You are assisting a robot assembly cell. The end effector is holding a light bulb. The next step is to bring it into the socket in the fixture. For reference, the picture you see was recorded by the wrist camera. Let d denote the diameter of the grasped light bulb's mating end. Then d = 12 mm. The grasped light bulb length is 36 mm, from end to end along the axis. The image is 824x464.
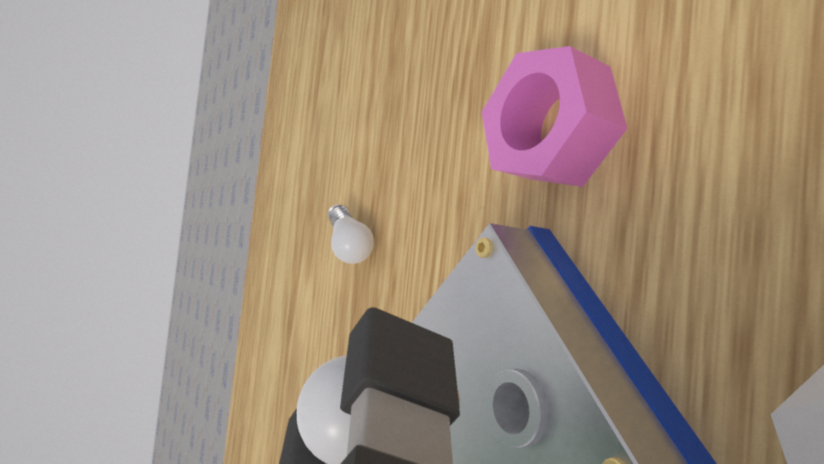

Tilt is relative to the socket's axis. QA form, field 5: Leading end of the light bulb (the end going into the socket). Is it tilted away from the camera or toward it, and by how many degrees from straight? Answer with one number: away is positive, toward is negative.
4°
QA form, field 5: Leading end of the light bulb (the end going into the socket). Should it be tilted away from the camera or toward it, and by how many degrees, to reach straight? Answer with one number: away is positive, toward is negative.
-4°
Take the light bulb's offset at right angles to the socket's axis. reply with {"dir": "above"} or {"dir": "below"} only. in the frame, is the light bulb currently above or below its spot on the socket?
{"dir": "above"}
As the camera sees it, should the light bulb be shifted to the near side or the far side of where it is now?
the far side
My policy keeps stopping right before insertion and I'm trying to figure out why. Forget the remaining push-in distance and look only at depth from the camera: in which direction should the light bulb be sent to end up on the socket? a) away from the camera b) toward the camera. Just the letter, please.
a
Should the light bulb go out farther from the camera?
Yes
